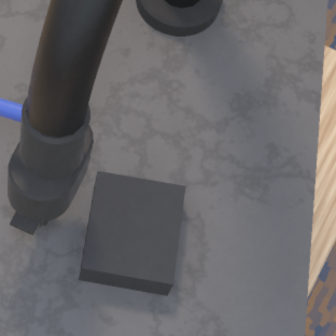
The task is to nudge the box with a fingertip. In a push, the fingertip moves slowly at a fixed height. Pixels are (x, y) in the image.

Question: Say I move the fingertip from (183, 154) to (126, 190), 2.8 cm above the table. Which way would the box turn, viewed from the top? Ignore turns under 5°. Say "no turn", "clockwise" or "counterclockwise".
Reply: counterclockwise
